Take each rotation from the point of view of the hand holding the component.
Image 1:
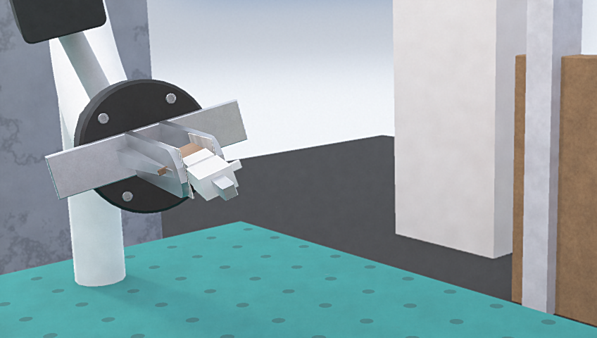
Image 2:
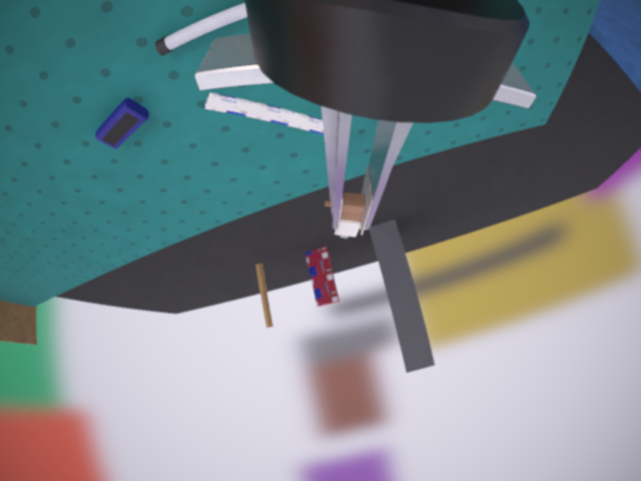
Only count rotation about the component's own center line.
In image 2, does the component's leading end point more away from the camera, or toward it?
Away
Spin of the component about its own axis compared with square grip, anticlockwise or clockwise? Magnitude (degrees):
7° clockwise
